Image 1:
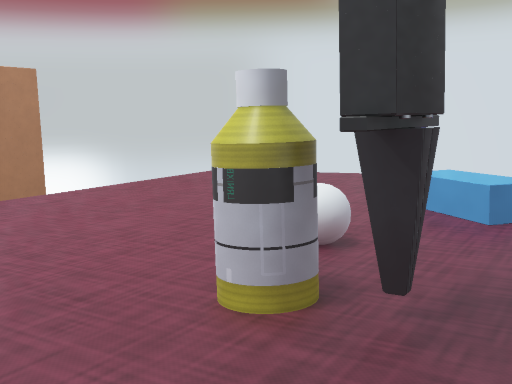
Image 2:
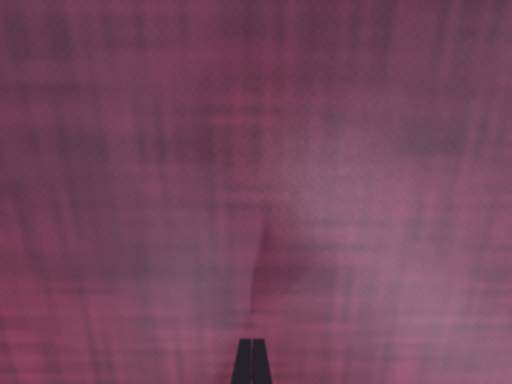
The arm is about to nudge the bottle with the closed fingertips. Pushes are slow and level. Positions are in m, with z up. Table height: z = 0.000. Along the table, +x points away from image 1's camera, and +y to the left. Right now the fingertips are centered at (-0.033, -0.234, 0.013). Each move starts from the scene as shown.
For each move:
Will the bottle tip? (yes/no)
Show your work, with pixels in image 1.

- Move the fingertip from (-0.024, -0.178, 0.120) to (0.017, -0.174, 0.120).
Center of mass: (265, 205)
Path: (278, 77) to (267, 84)
The push is 0.120 m up, and the edge of the base is 0.029 m past the center of mass.
Tipping takes table friction over about 0.2, and most tables have more.
Answer: yes

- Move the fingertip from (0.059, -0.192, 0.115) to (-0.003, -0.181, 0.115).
Center of mass: (265, 205)
Path: (294, 95) to (280, 89)
The push is 0.115 m up, and the edge of the base is 0.029 m past the center of mass.
Tipping takes table friction over about 0.3, and most tables have more.
Answer: yes
